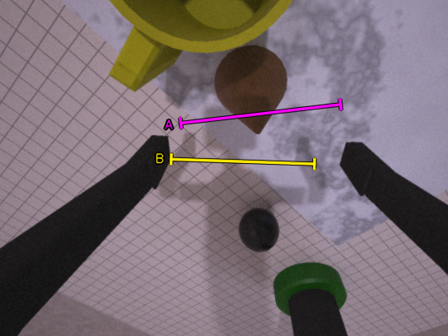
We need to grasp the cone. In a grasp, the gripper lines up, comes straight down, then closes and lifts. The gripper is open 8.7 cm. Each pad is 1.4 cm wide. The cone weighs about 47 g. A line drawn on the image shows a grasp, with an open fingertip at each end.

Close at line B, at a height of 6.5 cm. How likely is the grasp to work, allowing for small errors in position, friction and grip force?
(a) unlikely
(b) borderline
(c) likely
a
